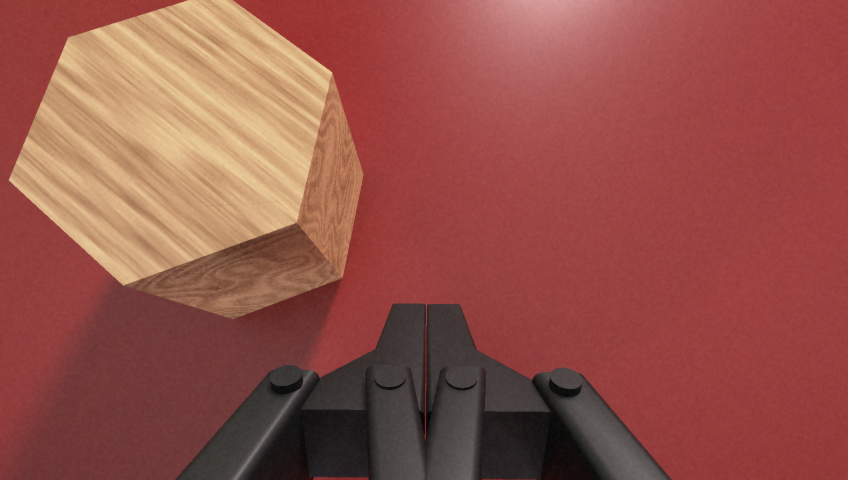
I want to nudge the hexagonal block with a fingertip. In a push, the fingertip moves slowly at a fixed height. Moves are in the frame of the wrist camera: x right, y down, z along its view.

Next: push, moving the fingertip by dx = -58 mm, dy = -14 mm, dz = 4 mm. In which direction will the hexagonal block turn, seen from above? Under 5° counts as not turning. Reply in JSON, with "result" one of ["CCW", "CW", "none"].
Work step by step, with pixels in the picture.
The push goes from (426, 333) to (144, 262).
In the picture, it goes mostly left.
The center of mass is at (227, 176).
The push's line passes below the center of mass.
Pushing left, below the center of mass, turns it clockwise.
Answer: {"result": "CW"}
